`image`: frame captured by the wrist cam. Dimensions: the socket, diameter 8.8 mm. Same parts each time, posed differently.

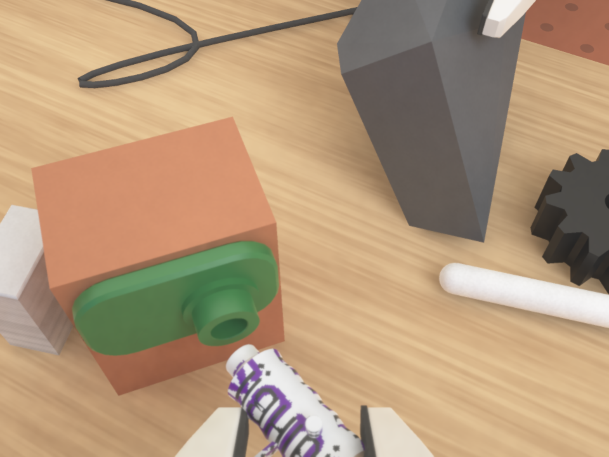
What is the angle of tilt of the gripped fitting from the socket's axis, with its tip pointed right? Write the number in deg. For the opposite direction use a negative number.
-21

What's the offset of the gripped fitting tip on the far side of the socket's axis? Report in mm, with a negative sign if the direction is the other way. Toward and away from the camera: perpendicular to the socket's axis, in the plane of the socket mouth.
-4

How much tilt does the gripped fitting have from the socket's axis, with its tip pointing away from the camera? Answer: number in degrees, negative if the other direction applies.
1

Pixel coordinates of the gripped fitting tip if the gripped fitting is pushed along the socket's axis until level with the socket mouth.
x=227, y=321

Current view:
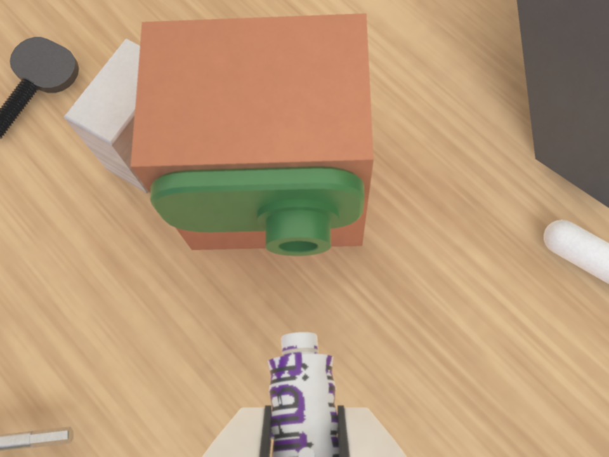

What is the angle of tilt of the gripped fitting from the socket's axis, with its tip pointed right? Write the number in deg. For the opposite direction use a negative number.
-3

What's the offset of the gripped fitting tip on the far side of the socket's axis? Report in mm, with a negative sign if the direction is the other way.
0

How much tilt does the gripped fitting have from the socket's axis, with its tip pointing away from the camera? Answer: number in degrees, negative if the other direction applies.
2

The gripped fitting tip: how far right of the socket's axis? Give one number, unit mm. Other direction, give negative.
0

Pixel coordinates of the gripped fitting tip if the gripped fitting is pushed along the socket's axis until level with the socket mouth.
x=298, y=247

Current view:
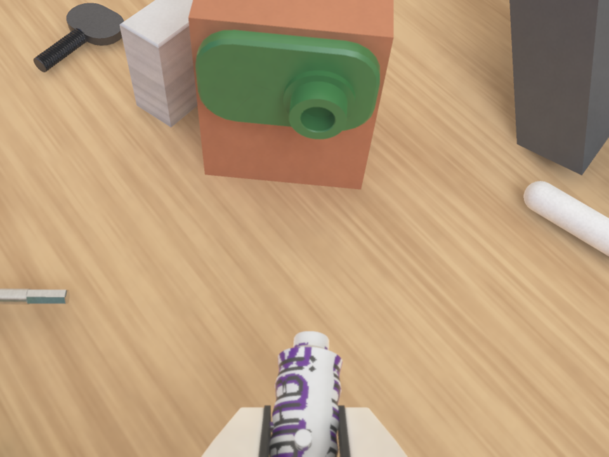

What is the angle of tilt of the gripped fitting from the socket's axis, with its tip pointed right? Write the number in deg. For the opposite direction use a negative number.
0

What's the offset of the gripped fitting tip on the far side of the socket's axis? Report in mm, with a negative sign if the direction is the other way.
11

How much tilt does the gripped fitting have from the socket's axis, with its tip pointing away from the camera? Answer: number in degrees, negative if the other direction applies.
0

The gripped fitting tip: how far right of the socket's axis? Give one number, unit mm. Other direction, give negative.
3

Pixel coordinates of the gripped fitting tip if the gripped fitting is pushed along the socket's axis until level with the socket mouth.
x=325, y=148

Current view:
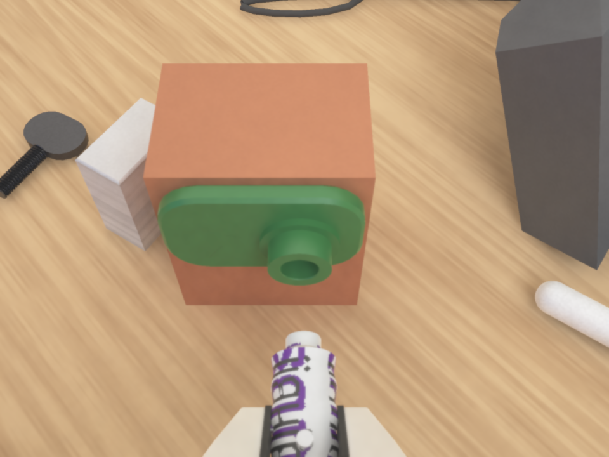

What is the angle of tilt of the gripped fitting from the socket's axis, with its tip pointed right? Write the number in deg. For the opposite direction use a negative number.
-1

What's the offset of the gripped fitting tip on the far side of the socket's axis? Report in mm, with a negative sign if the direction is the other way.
4

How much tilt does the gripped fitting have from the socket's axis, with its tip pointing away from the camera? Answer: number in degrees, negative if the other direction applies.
1

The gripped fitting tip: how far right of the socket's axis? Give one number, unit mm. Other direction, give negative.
1

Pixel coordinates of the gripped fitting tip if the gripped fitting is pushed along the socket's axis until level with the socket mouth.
x=303, y=279

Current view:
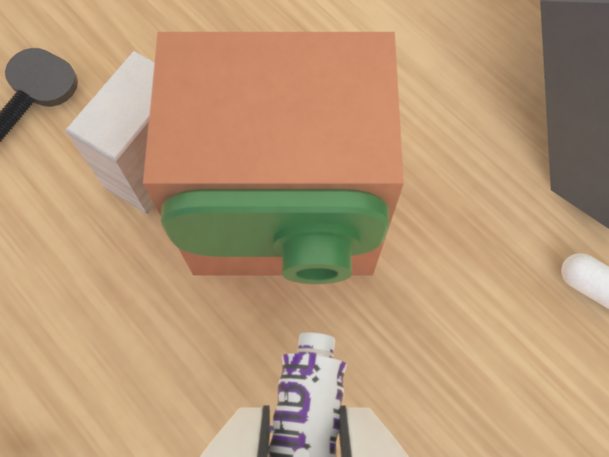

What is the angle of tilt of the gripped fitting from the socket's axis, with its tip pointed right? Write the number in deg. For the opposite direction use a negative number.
8

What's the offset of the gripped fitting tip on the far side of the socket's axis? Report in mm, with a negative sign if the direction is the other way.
7

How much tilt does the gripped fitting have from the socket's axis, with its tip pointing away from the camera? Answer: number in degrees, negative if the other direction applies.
-1

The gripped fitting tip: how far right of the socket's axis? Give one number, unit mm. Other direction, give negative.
0

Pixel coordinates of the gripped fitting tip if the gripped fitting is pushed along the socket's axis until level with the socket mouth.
x=317, y=284

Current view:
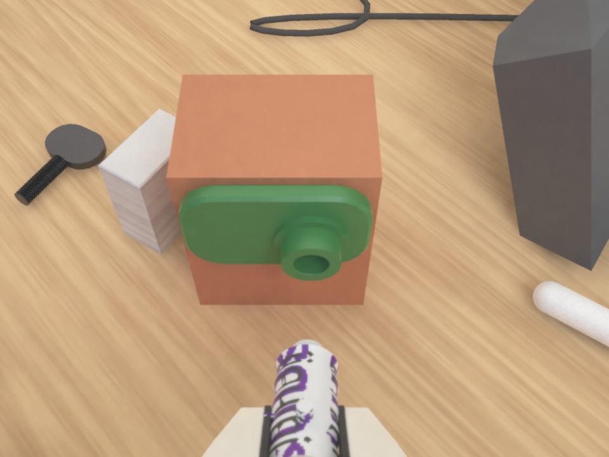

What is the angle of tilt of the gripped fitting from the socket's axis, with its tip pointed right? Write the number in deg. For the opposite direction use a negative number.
1

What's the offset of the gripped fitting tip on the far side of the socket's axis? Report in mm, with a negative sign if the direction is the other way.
4

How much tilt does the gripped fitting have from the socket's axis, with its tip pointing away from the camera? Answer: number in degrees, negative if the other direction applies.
21

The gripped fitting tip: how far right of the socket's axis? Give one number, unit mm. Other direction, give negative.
-1

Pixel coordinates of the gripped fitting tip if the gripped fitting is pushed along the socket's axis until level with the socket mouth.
x=307, y=273
